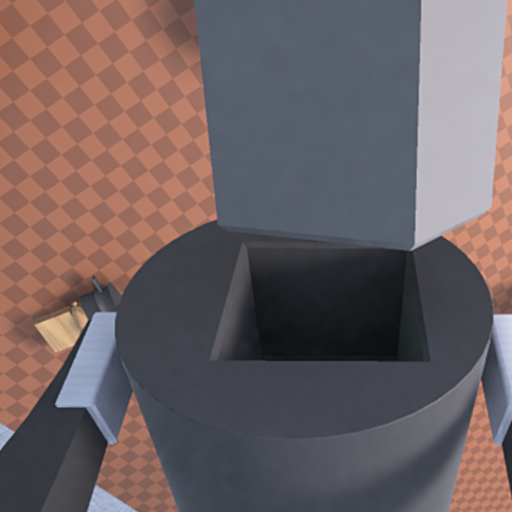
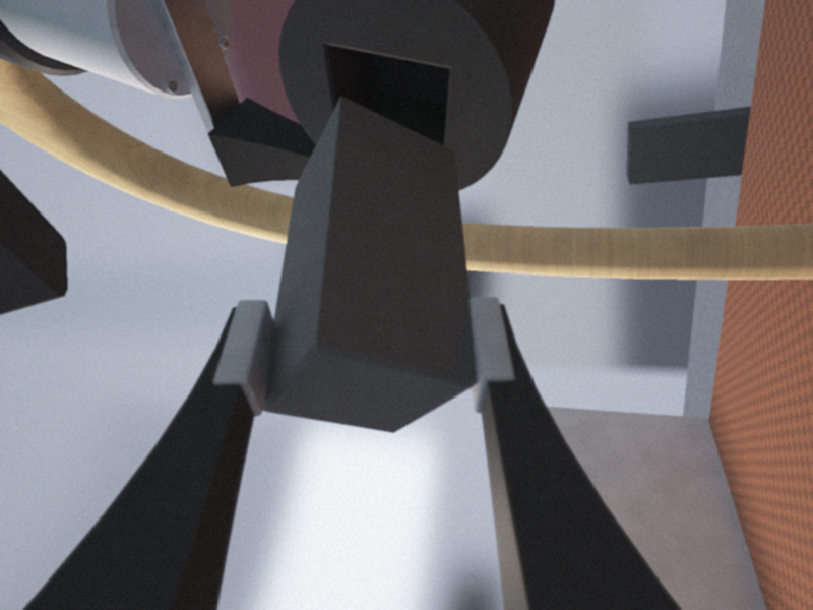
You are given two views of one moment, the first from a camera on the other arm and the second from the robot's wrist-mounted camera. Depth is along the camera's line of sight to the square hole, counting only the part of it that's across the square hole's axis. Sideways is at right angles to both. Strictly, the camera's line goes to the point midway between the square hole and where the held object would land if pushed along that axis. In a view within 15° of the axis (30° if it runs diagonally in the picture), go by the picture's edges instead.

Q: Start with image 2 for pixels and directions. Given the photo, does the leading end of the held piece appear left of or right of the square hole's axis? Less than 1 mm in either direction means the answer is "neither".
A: Right

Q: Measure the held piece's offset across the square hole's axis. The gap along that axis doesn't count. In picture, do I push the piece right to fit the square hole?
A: No

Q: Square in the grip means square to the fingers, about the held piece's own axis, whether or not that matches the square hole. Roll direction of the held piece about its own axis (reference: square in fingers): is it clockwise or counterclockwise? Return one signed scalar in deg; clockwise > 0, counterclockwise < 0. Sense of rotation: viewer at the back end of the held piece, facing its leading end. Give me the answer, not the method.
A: 30

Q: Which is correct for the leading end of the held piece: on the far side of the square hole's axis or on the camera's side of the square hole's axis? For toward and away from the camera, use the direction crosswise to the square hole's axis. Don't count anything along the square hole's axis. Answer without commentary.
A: Far side

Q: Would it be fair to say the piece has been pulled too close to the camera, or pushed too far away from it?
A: pushed

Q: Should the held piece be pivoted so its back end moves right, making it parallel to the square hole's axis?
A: No

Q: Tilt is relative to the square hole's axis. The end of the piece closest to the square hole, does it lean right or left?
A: It leans left.

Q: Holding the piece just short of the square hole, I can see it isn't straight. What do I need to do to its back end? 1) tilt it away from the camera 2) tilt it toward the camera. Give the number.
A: 1

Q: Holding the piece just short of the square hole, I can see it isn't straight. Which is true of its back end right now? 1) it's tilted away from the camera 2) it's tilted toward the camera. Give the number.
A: 2

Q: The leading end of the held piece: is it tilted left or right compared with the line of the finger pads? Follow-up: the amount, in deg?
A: 0°

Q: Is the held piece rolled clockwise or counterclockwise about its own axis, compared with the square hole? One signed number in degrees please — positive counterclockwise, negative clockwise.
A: -30

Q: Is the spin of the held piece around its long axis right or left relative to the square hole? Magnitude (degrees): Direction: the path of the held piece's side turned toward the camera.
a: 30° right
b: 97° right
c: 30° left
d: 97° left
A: a

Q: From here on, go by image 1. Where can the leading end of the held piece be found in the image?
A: (362, 222)

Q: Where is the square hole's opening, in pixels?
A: (324, 293)

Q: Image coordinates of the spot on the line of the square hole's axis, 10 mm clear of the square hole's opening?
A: (323, 252)

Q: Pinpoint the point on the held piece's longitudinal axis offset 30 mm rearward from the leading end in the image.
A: (361, 39)

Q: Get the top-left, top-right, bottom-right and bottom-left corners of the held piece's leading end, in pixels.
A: (228, 231), (332, 204), (482, 214), (410, 250)

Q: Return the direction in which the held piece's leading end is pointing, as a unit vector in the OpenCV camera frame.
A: [0.02, 0.93, 0.36]

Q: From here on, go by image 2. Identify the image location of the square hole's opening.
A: (388, 114)

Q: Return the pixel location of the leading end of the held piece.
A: (372, 167)

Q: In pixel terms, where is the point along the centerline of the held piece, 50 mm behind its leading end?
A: (367, 300)

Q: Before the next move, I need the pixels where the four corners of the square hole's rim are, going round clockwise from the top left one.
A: (325, 45), (448, 70), (441, 172), (341, 148)

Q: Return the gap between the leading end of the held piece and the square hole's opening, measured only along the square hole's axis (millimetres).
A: 16.3 mm

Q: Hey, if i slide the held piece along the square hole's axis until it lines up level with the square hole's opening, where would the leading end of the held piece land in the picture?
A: (390, 134)

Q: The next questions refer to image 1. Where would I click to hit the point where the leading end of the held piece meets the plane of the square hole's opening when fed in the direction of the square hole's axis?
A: (361, 292)

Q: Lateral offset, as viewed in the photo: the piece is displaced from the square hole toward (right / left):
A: Right
